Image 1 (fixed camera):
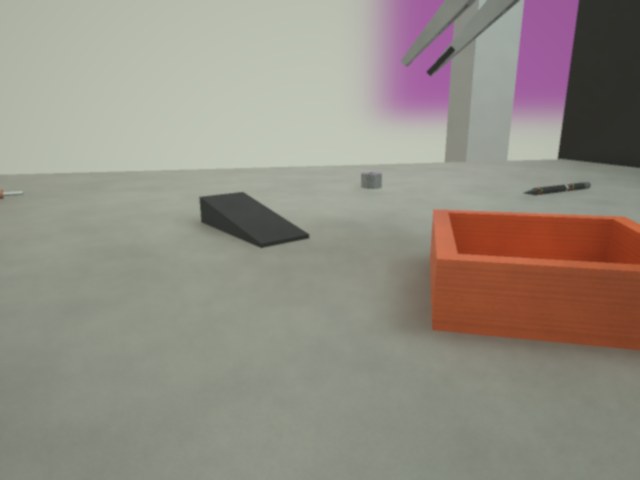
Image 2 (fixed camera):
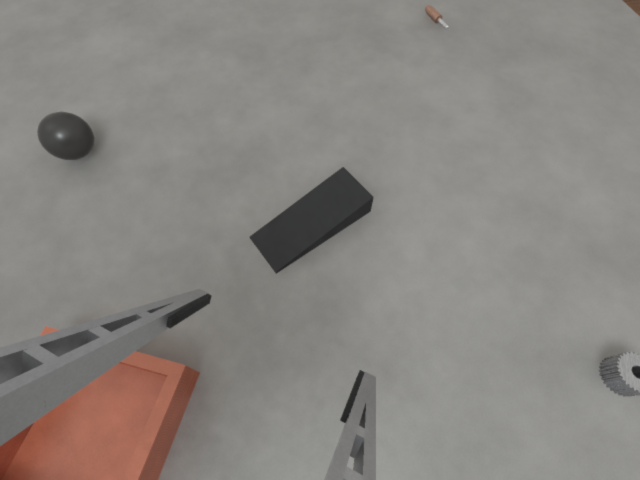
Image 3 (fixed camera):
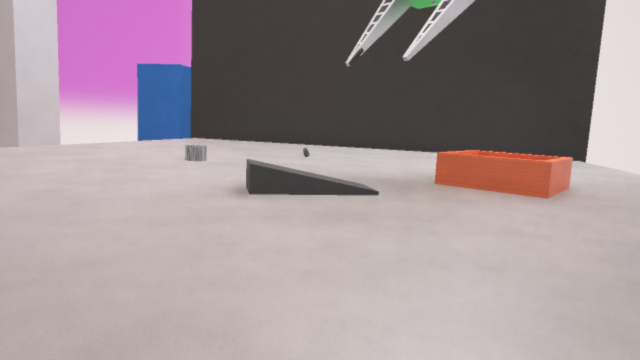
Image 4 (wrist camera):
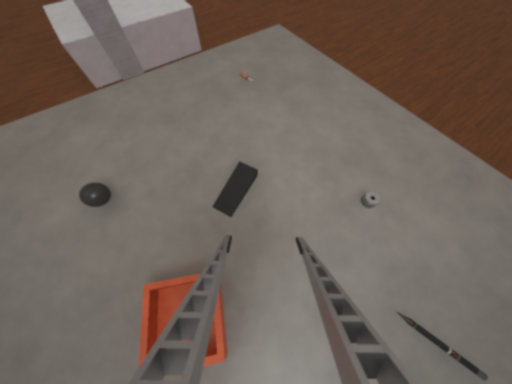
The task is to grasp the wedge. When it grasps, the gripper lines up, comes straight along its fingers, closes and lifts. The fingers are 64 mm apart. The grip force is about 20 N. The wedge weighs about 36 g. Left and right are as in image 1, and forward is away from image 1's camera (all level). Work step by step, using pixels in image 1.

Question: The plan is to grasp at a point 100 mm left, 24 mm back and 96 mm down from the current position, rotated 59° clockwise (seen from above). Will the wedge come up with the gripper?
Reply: Open fingertips: (215, 223) and (313, 220)
Their height above the table: 12 mm
Way in: clear.
Between the pads: nothing. They close 5 mm short of it.
Answer: No.
